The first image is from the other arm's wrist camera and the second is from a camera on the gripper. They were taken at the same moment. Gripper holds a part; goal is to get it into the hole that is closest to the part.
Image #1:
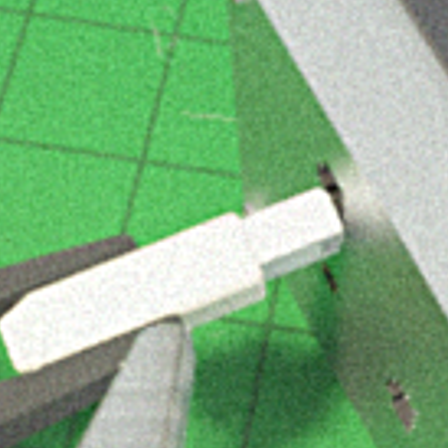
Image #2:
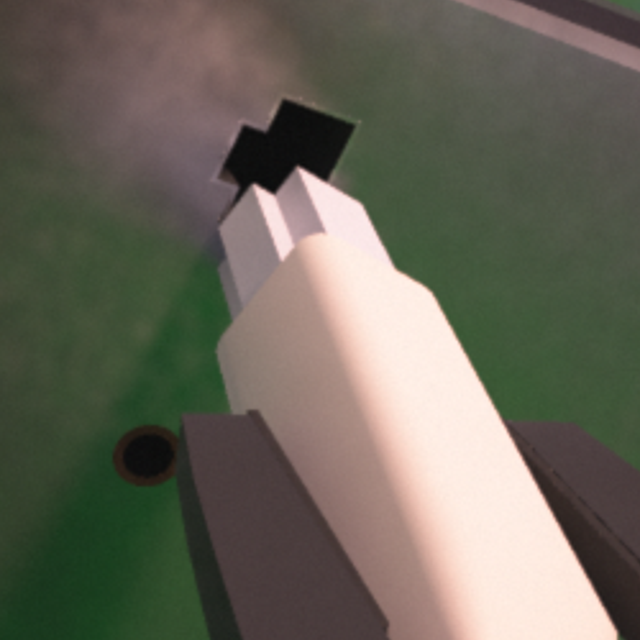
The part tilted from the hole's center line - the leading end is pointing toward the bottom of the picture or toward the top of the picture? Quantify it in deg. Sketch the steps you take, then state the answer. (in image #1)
Leading end at (333, 222)
50 mm back along its center line: (53, 336)
If it were straight, that would be at (53, 343)
The difference has a component of 6.2 px toward the top of the picture
At about 6.25 px/mm, that's 6.2 / 6.25 = 1.0 mm
Its tail end leans asin(1.0 / 50) = 1° that way, so its leading end points toward the bottom of the picture
=> down, 1°
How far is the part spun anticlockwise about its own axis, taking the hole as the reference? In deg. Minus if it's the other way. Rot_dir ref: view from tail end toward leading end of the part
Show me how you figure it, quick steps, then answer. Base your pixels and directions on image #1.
Across its leading end, its midline runs from (323, 199) to (344, 245)
Matched to the hole, that would run from (323, 201) to (344, 243)
So it's rolled about 10° clockwise
=> -10
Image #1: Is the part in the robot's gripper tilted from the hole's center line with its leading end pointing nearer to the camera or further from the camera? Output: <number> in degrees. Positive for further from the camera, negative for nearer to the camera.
-6
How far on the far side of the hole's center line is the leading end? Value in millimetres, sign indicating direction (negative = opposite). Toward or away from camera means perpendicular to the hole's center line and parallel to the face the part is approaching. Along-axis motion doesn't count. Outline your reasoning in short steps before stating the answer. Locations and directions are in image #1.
Image #1: leading end at (333, 222), hole at (333, 195)
Image #2: leading end at (287, 235), hole at (289, 172)
Let g be the gap along the axis, d the offset away from image #1's camera, and s the offset downward in image #1
s ≈ 4.1 mm
In image #1 it looks 1.7 mm out along the axis: 0.97 g + 0.25 d = 1.7
In image #2 it looks -3.3 mm across the axis (right is positive): -1.0 d + 0.06 s = -3.3
Solving: g = 0.8 mm, d = 3.5 mm
=> 3.5
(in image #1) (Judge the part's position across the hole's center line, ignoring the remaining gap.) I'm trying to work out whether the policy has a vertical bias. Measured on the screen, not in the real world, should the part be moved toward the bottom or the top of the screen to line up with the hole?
Top
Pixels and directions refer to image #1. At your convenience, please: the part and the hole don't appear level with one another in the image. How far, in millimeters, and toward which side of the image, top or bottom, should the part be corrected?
Toward the top, 4.1 mm
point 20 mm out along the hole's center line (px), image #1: (223, 242)
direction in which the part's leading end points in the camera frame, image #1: [0.92, -0.39, 0.10]
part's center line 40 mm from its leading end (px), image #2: (408, 541)
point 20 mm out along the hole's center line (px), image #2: (367, 275)
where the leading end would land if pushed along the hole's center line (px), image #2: (285, 231)
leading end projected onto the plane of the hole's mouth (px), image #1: (338, 220)
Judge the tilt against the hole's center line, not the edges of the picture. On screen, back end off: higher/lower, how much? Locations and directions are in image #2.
Lower, 3°
